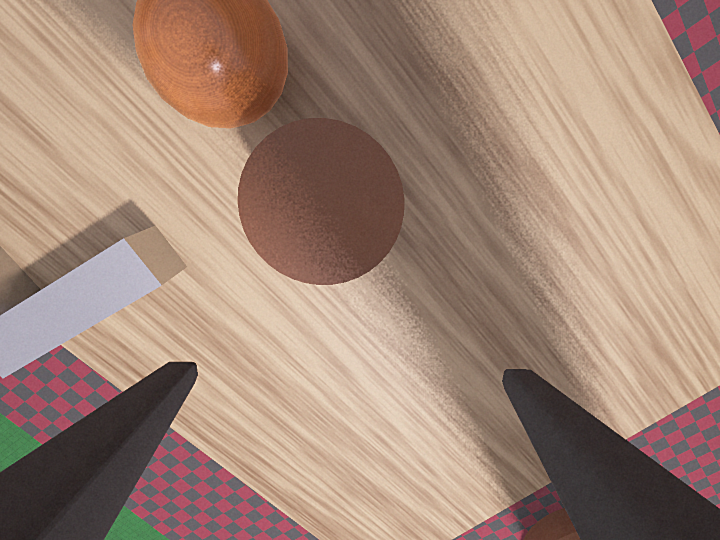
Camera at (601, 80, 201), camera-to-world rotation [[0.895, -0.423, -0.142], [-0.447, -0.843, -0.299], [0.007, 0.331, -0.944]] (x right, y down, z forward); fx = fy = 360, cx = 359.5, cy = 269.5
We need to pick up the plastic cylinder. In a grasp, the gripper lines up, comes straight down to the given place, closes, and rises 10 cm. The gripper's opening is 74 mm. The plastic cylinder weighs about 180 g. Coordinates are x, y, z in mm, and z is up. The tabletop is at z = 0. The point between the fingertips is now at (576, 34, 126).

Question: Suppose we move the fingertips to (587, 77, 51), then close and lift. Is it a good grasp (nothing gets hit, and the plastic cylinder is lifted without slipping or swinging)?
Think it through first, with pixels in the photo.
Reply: Open fingertips: (237, 165) and (421, 171)
Their height above the table: 51 mm
Way in: clear.
The fingers overlap it by 20 mm from their tips.
Width at the pads: 56 mm
Once gripped, the pads press on it about 20° from head-on.
Weight: about 180 g
Center of mass: (328, 194), 13 mm horizontally from the middle of where it's gripped
The pads can hold that.
Answer: Yes.

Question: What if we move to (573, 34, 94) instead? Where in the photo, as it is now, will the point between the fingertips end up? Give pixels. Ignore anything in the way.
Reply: (345, 316)

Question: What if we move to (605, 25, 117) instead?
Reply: (466, 335)
